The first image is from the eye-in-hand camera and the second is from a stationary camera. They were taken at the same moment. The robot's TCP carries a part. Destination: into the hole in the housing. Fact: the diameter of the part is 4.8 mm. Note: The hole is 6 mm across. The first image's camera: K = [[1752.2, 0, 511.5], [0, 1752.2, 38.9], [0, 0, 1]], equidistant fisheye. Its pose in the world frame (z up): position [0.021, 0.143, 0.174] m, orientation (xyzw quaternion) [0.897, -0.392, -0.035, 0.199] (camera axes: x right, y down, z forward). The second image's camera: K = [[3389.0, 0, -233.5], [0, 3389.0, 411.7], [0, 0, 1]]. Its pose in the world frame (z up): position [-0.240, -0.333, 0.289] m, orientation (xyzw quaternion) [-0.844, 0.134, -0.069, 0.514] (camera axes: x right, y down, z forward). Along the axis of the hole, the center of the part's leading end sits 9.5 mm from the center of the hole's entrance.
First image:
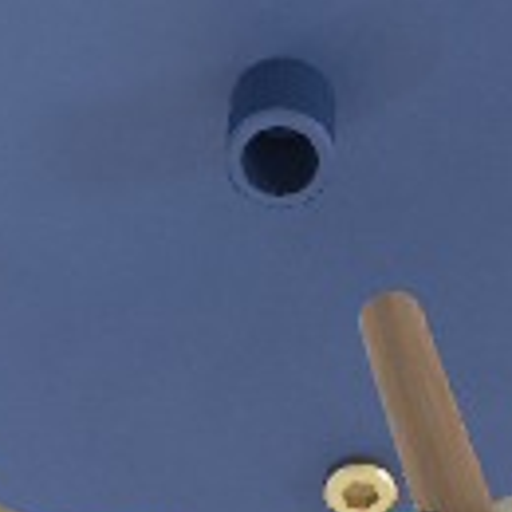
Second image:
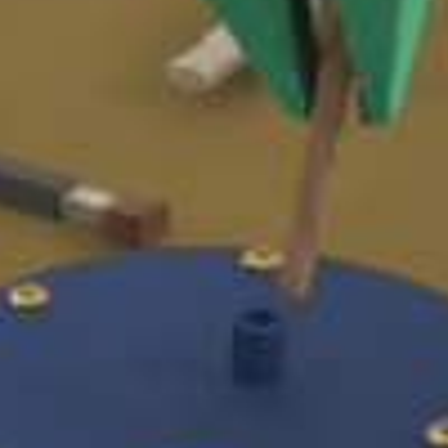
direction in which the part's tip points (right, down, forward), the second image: [-0.10, 0.85, 0.52]
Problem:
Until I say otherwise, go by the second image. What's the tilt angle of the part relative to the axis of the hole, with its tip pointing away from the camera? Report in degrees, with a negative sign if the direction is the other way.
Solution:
3
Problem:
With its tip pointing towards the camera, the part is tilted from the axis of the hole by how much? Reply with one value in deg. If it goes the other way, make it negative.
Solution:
-3
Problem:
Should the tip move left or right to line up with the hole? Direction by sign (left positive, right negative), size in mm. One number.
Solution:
4.5
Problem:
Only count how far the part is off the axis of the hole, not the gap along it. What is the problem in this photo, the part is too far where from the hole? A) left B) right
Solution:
B
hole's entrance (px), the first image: (279,161)
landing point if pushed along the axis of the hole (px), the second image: (288,348)
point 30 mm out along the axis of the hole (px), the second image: (269,142)
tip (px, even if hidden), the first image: (388,312)
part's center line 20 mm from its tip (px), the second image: (314,178)
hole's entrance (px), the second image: (260,317)
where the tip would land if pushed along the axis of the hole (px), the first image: (384,250)
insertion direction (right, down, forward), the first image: [-0.09, -0.39, 0.92]
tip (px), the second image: (291,293)
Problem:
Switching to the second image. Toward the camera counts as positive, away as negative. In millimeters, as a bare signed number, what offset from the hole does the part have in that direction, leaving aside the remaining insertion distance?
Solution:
10.4
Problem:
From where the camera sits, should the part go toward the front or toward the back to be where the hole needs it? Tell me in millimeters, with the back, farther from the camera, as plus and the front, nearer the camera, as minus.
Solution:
+10.4 mm
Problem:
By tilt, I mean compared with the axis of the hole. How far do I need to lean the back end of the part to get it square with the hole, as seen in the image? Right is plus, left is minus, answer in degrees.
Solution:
-7°
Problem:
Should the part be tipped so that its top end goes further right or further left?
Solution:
left
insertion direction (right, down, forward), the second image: [0.02, 0.89, 0.46]
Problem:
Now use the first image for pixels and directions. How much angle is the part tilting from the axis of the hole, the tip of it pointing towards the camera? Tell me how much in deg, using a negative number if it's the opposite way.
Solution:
0
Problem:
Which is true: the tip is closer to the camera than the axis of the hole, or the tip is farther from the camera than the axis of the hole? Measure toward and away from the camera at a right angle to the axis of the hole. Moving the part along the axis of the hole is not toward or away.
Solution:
farther
